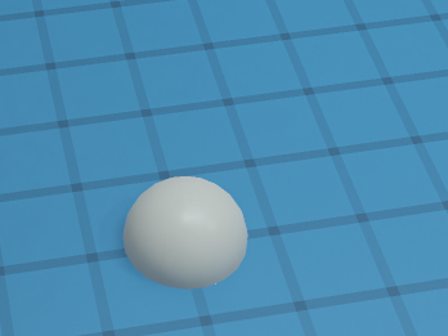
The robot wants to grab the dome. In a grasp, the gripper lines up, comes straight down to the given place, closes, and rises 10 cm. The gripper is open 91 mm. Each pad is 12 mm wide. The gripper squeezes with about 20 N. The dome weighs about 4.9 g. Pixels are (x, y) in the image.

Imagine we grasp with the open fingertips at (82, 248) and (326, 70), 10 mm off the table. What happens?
It slips out of the fingers as they lift.
